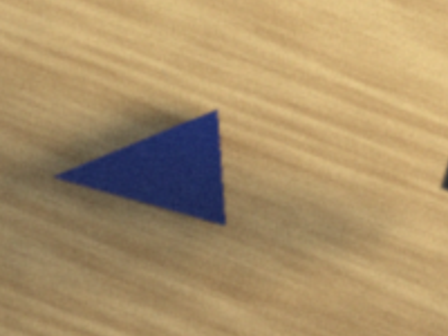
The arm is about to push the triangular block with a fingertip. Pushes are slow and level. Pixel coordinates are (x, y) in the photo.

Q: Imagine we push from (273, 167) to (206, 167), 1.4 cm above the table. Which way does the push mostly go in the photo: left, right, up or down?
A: left

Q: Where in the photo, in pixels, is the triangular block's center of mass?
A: (165, 171)

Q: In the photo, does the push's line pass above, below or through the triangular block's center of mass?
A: Through it

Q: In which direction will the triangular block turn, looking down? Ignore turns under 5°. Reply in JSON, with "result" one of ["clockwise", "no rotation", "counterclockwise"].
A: {"result": "no rotation"}
